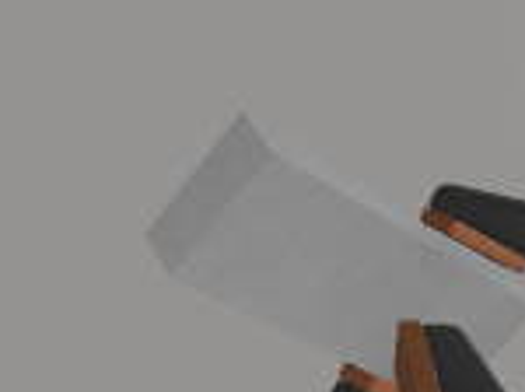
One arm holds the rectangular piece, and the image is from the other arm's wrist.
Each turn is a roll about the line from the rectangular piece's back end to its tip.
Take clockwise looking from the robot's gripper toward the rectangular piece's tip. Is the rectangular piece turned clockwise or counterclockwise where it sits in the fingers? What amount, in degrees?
18 deg counterclockwise
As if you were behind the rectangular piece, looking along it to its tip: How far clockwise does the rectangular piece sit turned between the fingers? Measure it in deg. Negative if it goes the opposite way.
-18
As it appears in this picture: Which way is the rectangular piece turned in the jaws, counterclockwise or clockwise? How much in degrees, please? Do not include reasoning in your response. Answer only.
18 deg clockwise
